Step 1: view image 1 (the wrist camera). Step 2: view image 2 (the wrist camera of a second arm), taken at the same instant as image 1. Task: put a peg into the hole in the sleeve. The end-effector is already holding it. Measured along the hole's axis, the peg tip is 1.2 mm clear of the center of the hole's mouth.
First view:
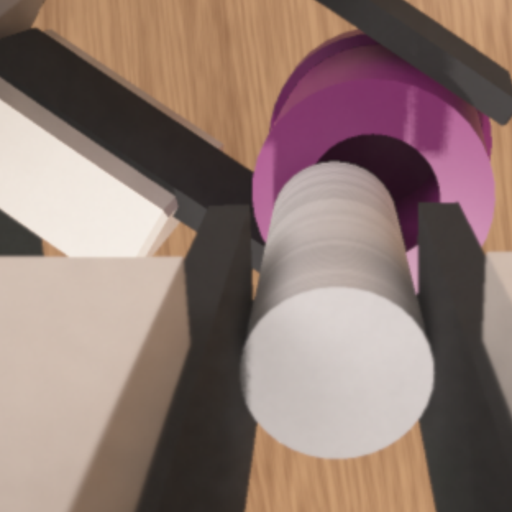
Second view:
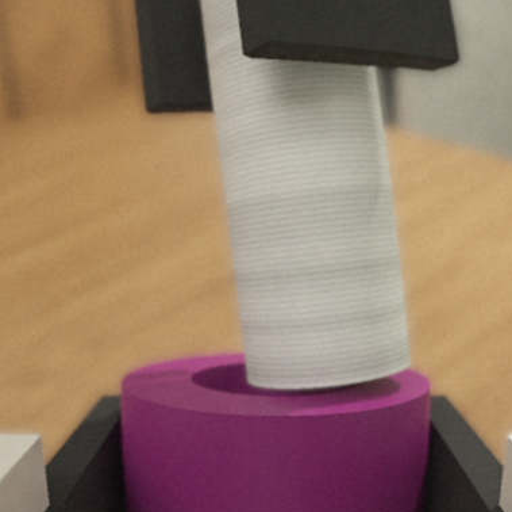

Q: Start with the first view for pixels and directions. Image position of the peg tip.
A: (334, 223)
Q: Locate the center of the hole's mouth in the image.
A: (373, 198)
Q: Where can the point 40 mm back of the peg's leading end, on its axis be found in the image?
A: (336, 368)
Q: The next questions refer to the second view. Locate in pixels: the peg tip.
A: (329, 370)
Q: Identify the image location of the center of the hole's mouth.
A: (275, 377)
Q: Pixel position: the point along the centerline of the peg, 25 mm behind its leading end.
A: (297, 105)
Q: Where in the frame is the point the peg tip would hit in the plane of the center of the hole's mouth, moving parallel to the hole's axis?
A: (328, 382)
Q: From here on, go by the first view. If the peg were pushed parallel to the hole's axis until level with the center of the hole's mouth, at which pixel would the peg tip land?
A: (335, 219)
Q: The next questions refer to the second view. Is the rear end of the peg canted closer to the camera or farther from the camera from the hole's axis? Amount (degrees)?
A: farther, 1.2 degrees
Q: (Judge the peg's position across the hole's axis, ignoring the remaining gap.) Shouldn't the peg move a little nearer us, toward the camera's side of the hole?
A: No
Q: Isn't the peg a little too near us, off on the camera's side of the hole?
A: Yes
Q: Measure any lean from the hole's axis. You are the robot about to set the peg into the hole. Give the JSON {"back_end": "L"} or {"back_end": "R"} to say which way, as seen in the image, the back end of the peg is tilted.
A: {"back_end": "L"}
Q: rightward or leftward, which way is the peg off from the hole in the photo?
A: rightward
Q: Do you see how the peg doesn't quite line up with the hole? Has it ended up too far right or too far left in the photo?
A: It's ended up too far right.
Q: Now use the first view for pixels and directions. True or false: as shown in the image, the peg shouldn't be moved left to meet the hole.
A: True
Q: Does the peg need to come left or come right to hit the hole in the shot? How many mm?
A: Right, 4.2 mm
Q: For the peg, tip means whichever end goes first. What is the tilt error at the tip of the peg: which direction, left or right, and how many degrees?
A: Left, 4.3°
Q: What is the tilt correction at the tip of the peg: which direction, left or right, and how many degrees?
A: Right, 4.3°
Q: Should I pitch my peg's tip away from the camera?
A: No.
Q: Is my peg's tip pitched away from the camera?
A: Yes.
